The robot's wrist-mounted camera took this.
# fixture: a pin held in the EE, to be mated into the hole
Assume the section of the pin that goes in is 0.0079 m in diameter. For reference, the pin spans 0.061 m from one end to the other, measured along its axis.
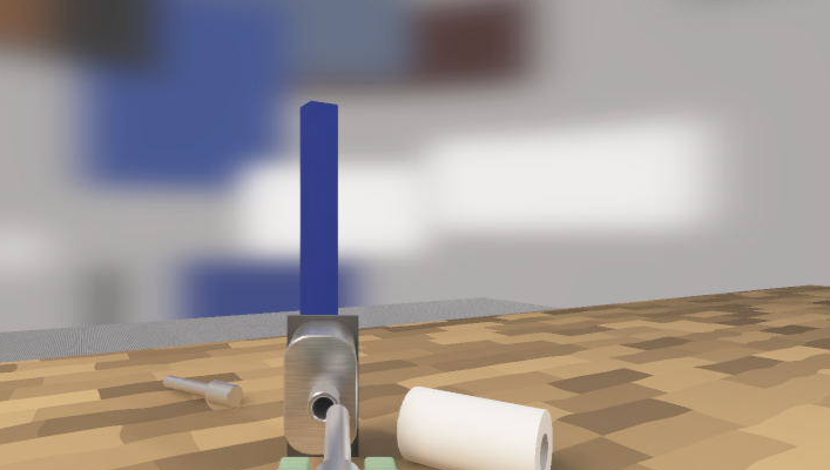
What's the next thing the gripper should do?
Swing the pin's tail end 3 deg towards the camera, pivoting on its leading end. Shift the pin 5.1 mm left and 1.8 mm away from the camera. Then push it straight in.
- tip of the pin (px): [337, 415]
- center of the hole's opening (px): [323, 408]
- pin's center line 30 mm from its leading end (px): [337, 459]
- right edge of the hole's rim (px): [334, 409]
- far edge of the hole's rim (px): [323, 419]
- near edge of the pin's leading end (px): [338, 404]
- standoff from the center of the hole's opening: 11.4 mm
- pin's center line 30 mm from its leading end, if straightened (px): [337, 453]
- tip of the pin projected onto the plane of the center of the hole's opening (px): [337, 404]
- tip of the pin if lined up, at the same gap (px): [322, 420]
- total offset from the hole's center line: 5.4 mm
